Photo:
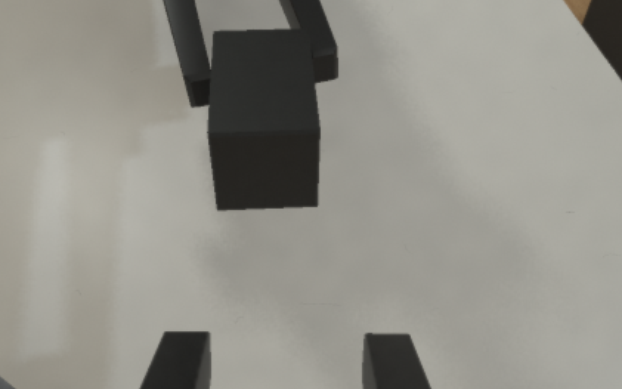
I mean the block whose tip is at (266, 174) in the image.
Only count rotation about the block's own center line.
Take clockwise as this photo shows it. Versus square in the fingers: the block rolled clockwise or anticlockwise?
clockwise
